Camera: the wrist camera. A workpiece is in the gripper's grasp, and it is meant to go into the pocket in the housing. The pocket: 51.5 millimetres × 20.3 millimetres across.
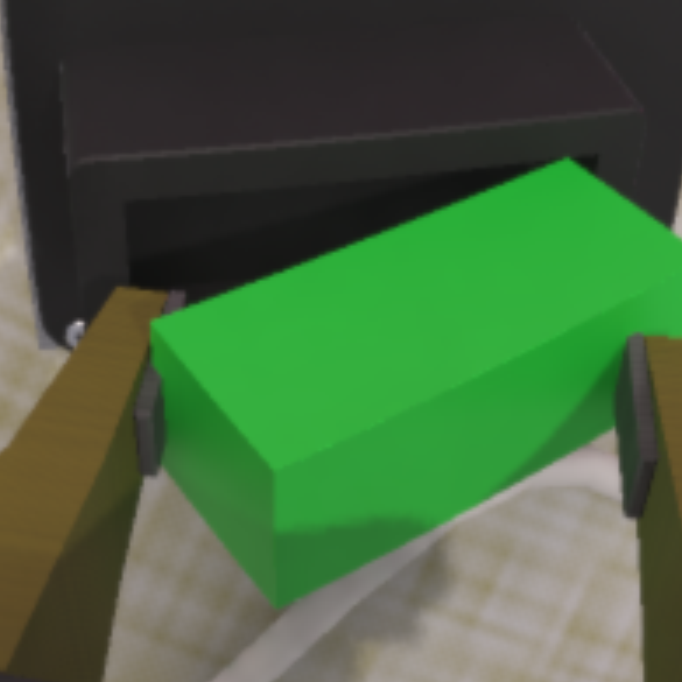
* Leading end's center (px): (373, 307)
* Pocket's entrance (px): (366, 254)
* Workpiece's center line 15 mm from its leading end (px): (465, 393)
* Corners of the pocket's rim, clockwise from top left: (123, 201), (599, 154), (575, 293), (135, 347)
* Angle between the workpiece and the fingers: 40 deg
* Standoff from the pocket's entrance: 9.5 mm
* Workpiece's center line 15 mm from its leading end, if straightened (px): (412, 410)
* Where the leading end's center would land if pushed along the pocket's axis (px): (352, 250)
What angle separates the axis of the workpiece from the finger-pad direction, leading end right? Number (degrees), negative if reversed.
-40
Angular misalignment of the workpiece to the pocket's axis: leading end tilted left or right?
Left
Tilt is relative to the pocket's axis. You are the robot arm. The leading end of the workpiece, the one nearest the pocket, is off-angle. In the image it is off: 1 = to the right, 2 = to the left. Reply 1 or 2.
2
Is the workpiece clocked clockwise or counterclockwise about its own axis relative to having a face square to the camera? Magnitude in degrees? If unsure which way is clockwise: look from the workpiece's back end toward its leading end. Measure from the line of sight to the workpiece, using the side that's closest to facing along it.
35 deg clockwise
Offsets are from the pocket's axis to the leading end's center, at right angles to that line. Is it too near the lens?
Yes
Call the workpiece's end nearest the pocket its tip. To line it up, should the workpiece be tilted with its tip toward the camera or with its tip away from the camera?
Tilt it 7° with its tip away from the camera.
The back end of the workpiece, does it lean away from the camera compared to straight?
Yes
